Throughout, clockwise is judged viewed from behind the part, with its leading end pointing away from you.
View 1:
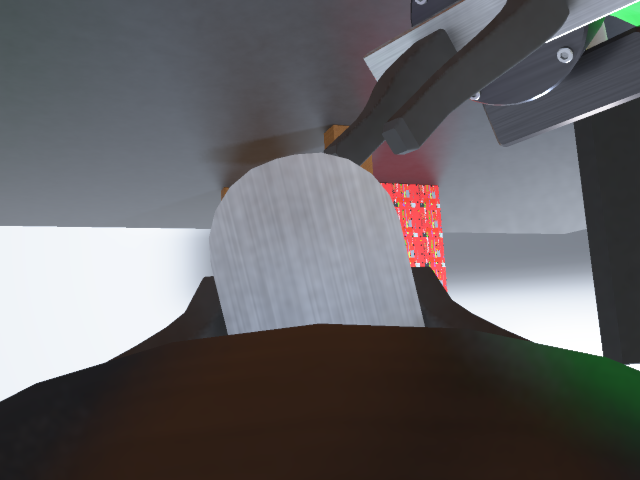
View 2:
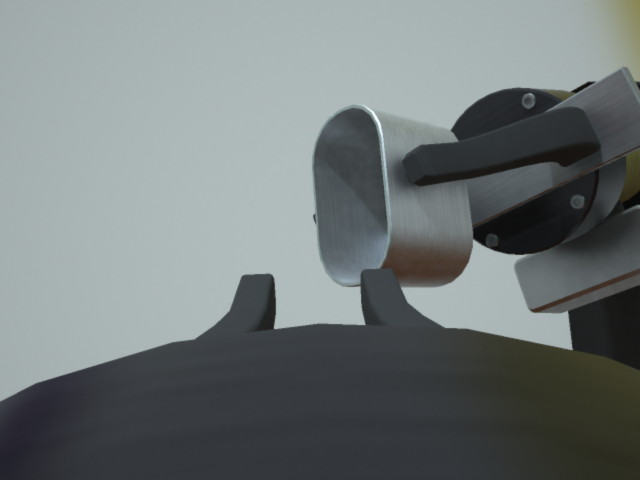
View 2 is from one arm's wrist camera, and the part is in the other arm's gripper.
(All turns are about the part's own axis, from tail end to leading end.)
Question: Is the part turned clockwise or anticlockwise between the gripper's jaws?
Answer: anticlockwise
